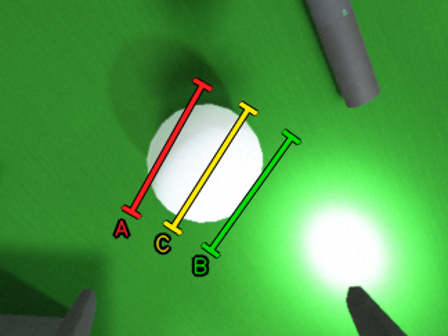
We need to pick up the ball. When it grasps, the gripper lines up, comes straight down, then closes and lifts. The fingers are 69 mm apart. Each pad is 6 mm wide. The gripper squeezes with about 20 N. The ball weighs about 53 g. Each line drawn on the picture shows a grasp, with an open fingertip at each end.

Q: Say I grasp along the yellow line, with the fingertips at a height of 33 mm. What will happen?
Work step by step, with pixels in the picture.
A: Open fingertips: (172, 227) and (248, 108)
Way in: clear.
The fingers overlap it by 22 mm from their tips.
Width at the pads: 53 mm
Once gripped, the pads press on it about 10° from head-on.
Weight: about 53 g
Center of mass: (204, 165), 2 mm horizontally from the middle of where it's gripped
The pads can hold that.
Answer: It's held firmly, and lifts cleanly.
